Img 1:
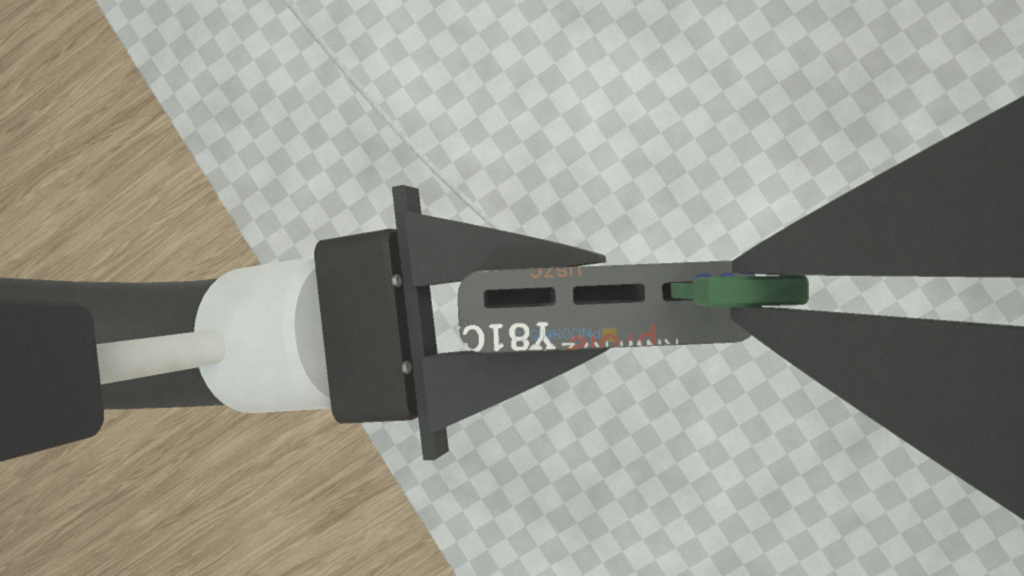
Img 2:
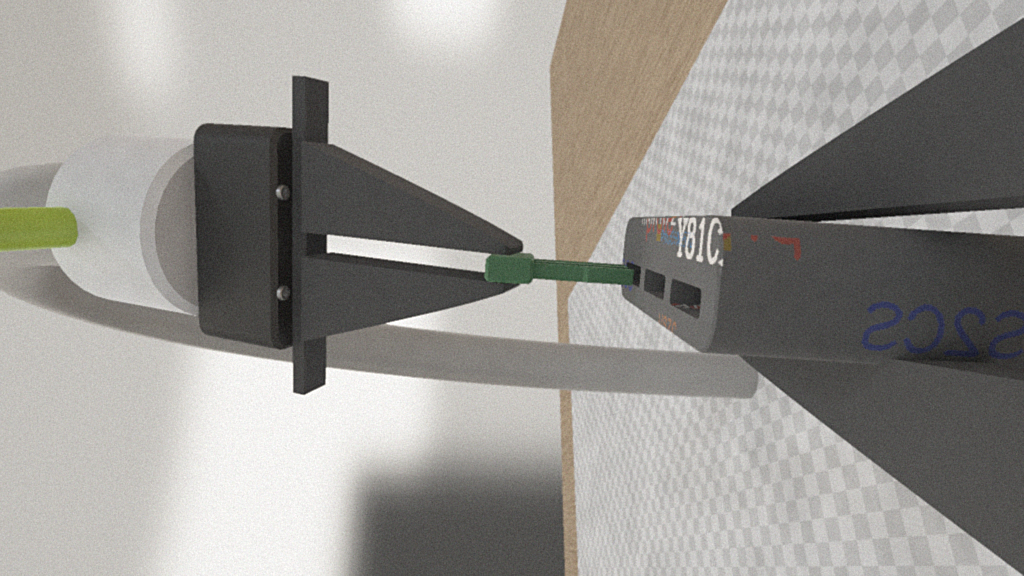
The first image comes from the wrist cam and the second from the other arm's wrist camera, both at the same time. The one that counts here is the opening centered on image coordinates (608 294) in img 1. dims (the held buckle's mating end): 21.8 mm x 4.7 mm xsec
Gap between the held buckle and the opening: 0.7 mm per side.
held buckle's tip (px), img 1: (701, 289)
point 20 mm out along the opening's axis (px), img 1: (619, 295)
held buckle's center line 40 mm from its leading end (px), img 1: (755, 291)
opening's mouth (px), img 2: (653, 283)
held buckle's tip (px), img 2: (628, 274)
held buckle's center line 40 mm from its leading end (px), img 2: (498, 265)
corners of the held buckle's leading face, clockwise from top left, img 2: (624, 264), (633, 269), (632, 285), (623, 278)
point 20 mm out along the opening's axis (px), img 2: (576, 278)
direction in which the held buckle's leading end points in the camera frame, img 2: [1.00, 0.07, -0.04]
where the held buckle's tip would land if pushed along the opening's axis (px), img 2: (632, 274)
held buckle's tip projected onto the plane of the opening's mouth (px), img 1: (700, 289)
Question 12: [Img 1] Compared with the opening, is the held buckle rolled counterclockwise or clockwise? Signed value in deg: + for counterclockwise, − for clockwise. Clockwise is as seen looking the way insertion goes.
-1
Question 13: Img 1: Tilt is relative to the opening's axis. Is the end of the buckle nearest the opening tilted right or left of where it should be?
left
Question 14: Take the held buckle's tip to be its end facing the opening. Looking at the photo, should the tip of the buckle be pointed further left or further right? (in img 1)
It should be pointed further right.
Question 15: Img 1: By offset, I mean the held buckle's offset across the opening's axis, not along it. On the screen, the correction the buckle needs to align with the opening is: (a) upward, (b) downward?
(b) downward
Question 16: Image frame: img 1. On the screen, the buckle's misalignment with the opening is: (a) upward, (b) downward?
(a) upward
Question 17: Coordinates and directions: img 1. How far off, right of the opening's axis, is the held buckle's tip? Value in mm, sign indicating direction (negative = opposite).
29.4
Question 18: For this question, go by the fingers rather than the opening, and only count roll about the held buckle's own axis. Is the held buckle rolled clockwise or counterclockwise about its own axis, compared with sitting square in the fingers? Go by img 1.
counterclockwise
